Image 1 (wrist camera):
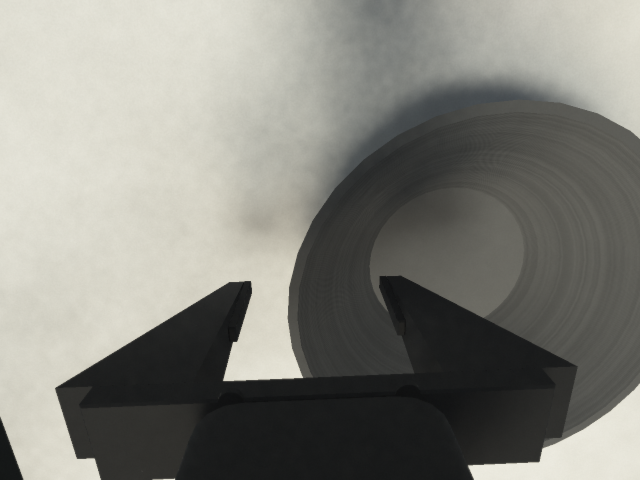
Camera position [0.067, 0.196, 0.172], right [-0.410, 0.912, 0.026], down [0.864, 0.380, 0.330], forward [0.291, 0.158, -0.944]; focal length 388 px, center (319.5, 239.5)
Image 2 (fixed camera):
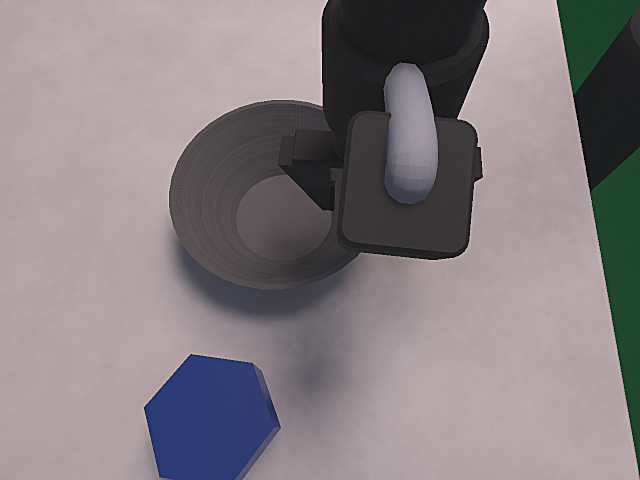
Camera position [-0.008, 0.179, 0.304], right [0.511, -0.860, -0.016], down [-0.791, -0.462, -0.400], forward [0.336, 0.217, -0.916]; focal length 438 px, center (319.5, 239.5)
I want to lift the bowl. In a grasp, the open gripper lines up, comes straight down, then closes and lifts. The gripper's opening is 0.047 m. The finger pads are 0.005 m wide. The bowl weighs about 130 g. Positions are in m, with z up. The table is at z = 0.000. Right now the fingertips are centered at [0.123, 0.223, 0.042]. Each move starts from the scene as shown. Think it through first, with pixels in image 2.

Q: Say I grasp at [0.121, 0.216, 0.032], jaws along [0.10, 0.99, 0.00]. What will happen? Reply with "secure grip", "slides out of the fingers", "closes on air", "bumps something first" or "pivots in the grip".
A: Open fingertips: [347, 207] and [404, 243]
Their height above the table: 0.032 m
Way in: clear.
The fingers overlap it by 0.018 m from their tips.
Width at the pads: 0.017 m
Once gripped, the pads press on it about 30° from head-on.
Weight: about 130 g
Center of mass: [281, 205], 0.065 m horizontally from the middle of where it's gripped
That's more twist than the pads can resist.
Answer: pivots in the grip

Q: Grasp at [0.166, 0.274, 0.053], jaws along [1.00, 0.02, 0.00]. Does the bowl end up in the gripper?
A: Open fingertips: [319, 147] and [351, 100]
Their height above the table: 0.053 m
Way in: clear.
Between the pads: nothing. They close 0.004 m short of it.
Answer: No.
